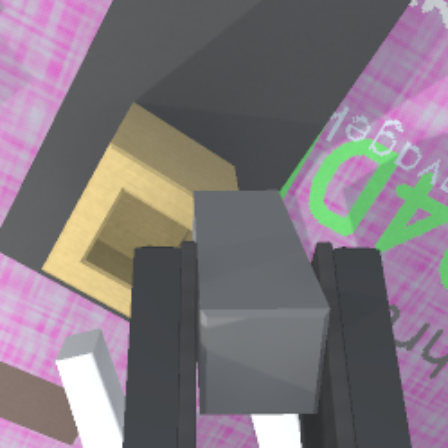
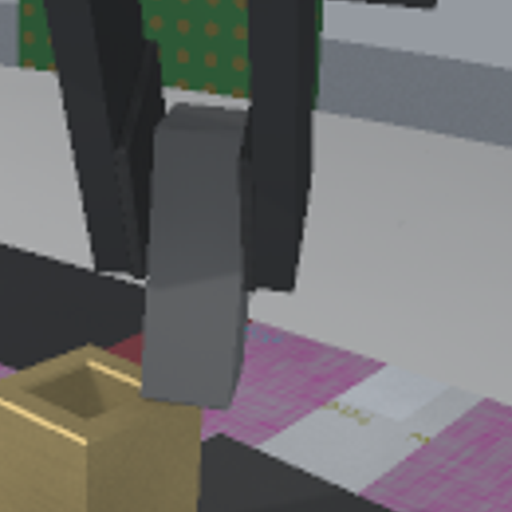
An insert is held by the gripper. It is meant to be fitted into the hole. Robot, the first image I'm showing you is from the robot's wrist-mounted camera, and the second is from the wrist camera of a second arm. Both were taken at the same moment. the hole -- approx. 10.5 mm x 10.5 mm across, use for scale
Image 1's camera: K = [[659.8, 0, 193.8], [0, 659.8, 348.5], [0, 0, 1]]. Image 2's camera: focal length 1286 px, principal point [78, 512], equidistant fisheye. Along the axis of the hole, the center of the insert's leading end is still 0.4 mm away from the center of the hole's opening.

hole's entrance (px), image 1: [140, 248]
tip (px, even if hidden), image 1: [233, 229]
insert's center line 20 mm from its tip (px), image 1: [249, 302]
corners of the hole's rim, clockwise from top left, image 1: [124, 191], [198, 235], [155, 300], [84, 261]
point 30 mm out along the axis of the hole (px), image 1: [111, 373]
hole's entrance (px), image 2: [88, 388]
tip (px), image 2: [192, 387]
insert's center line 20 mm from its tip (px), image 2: [204, 222]
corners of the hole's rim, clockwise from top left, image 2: [23, 388], [89, 362], [152, 389], [87, 417]
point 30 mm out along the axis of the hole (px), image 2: [89, 132]
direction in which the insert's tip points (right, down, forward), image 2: [-0.03, 0.84, 0.54]
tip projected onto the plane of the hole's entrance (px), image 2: [192, 390]
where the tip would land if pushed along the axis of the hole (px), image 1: [233, 228]
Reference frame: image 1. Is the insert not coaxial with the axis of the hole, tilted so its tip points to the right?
no
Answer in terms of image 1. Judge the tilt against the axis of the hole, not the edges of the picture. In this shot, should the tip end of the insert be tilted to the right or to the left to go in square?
It should be tilted to the right.
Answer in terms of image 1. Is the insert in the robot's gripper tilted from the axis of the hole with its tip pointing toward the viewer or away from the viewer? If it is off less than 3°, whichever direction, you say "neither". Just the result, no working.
neither
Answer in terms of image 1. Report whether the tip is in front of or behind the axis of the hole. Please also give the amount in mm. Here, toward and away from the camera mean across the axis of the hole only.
3.4 mm in front
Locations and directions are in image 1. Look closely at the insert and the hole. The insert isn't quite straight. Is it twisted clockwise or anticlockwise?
anticlockwise
